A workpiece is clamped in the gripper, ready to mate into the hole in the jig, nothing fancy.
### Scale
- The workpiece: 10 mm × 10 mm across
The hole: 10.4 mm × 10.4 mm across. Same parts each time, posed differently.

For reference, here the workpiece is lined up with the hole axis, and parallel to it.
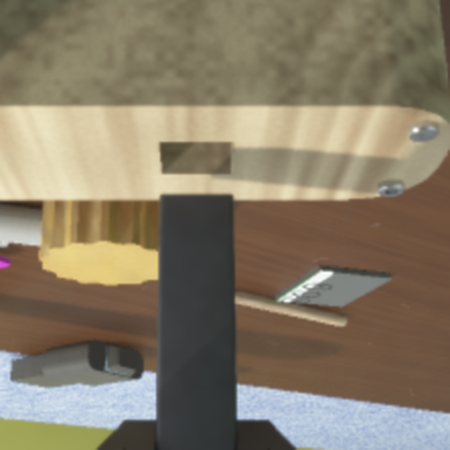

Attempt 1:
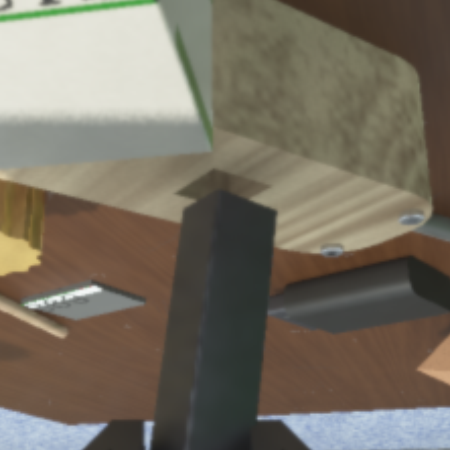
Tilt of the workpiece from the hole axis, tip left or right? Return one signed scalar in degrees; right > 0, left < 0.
7.1
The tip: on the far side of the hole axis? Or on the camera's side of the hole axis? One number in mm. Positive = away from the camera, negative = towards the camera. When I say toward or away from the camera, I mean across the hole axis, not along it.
-3.2
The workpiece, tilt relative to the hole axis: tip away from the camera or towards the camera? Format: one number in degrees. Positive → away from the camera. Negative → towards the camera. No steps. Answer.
0.7
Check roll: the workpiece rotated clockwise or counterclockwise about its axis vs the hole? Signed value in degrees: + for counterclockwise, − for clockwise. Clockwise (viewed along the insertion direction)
2.8
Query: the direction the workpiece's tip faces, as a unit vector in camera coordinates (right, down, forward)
[0.12, -0.93, 0.33]

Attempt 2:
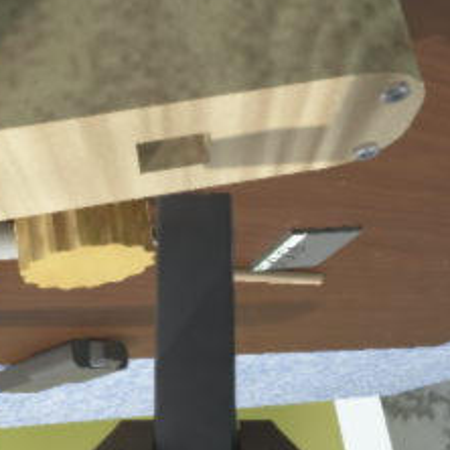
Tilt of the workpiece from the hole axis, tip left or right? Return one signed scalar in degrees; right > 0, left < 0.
9.9
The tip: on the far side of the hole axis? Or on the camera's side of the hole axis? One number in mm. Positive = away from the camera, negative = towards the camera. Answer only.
0.8
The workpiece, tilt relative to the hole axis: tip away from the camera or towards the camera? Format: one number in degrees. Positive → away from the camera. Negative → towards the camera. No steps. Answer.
2.7
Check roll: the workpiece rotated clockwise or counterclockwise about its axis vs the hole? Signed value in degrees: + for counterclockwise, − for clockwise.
4.3
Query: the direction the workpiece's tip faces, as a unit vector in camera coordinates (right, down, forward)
[0.00, -0.94, 0.33]

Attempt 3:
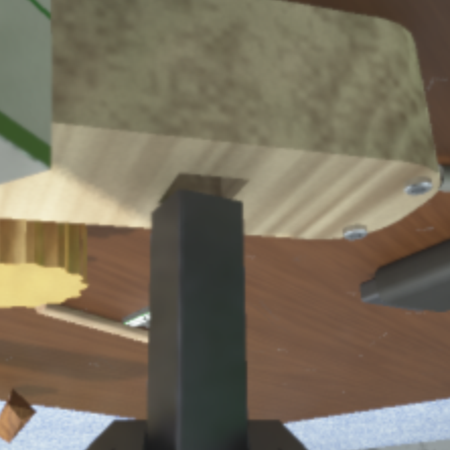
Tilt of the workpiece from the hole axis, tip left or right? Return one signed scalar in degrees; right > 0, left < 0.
3.8
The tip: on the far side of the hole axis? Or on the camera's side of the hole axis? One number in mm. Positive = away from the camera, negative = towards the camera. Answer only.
-1.1
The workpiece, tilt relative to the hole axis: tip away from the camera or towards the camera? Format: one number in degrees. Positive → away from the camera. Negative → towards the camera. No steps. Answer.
-0.3
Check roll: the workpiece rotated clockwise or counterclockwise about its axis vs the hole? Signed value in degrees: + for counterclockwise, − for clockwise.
-7.6
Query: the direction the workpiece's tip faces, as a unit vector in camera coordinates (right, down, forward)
[0.00, -0.94, 0.33]

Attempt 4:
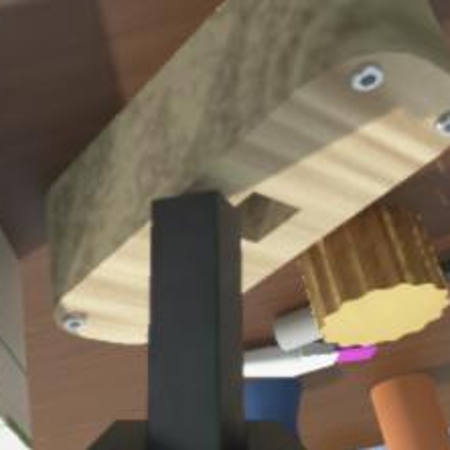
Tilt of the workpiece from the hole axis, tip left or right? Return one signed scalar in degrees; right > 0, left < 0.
11.5
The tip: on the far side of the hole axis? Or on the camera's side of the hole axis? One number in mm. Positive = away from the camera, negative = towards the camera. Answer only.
-10.4
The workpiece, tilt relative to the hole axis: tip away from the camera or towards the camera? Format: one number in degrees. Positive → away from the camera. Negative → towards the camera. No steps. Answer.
-10.2
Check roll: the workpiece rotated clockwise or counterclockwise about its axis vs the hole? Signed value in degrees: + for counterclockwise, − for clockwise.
-27.5
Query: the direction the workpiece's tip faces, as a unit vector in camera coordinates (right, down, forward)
[0.00, -0.94, 0.33]
